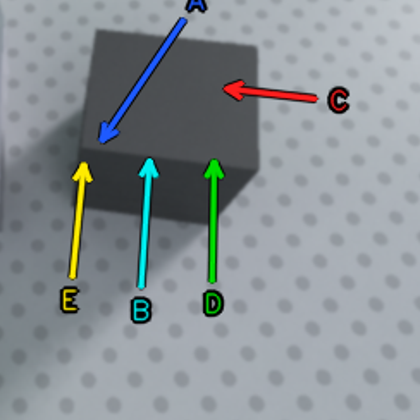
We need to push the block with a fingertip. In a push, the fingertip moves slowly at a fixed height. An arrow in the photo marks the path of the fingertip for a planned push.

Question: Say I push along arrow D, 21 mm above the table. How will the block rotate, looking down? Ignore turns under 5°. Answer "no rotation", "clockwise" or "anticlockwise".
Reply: anticlockwise
